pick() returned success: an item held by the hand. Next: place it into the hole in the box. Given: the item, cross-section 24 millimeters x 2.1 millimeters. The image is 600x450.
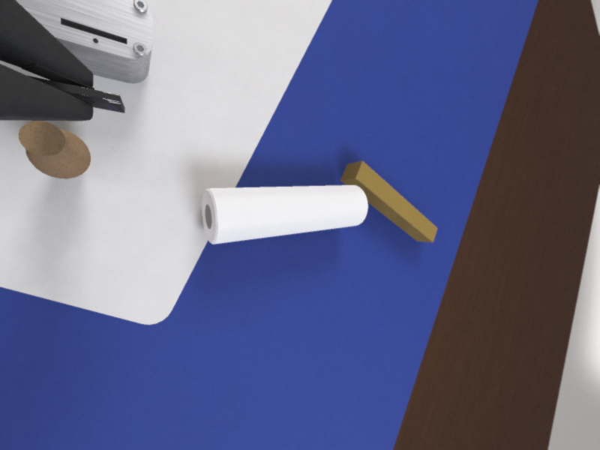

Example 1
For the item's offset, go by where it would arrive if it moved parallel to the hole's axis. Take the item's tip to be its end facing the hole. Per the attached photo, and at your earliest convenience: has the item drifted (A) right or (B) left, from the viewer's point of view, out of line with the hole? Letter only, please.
B
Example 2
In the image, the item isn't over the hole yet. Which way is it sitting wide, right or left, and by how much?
Left, 9 mm
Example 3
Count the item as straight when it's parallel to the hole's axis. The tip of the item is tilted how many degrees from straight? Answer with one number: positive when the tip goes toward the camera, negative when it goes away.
-12°
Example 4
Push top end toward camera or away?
away
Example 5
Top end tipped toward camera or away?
toward
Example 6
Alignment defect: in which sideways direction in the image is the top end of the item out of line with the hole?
Left
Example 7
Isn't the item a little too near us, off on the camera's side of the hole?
Yes
